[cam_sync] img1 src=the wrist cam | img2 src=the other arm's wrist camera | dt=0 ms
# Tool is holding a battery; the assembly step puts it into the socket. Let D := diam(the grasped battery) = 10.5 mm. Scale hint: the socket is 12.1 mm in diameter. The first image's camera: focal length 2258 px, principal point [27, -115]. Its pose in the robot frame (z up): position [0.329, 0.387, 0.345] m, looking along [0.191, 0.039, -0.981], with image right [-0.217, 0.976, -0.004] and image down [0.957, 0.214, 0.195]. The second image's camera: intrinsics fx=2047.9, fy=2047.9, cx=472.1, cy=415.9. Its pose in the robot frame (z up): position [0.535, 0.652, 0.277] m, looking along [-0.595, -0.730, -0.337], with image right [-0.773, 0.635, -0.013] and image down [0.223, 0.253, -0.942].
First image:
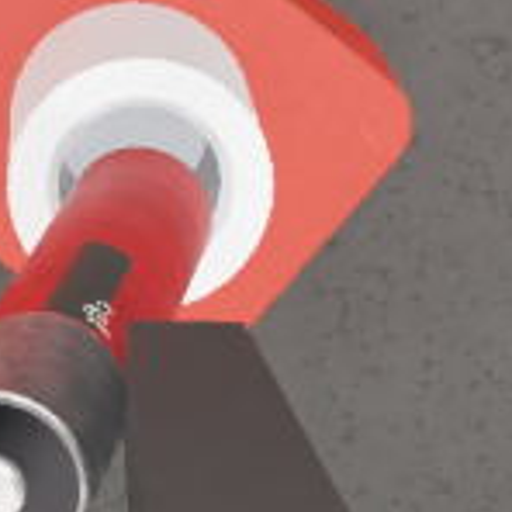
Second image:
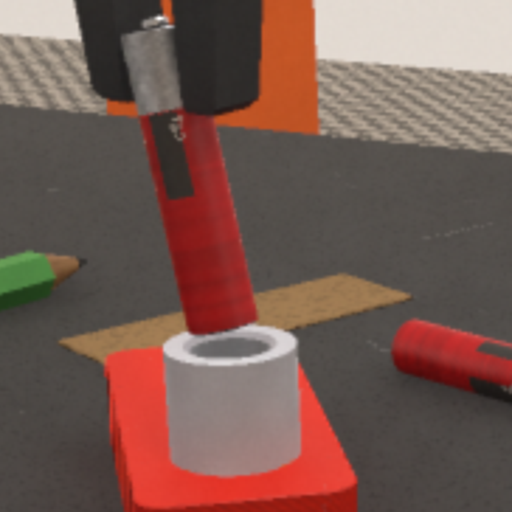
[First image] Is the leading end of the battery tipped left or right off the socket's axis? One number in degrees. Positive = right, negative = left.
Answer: 13
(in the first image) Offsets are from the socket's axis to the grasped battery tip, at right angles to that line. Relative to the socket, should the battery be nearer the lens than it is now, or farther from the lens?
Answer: Nearer
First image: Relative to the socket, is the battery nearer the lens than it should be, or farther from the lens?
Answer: Farther
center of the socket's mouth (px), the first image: [140, 186]
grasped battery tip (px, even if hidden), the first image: [142, 213]
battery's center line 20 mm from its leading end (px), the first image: [85, 317]
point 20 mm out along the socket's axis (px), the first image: [153, 286]
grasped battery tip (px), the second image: [223, 327]
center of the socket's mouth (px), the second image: [230, 344]
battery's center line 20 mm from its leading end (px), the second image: [193, 193]
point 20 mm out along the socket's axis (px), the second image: [222, 211]
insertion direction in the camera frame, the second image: [0.01, 0.94, 0.34]
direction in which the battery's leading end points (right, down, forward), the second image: [0.19, 0.96, 0.20]
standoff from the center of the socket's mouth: 0.0028 m
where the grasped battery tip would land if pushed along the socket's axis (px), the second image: [224, 346]
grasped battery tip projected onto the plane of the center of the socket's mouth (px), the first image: [140, 201]
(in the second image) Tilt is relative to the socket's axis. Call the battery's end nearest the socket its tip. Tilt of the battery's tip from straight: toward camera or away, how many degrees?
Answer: Toward, 9°
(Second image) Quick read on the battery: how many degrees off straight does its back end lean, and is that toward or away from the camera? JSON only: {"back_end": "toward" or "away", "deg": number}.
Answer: {"back_end": "away", "deg": 9}
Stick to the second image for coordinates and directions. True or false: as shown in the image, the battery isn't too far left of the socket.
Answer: False
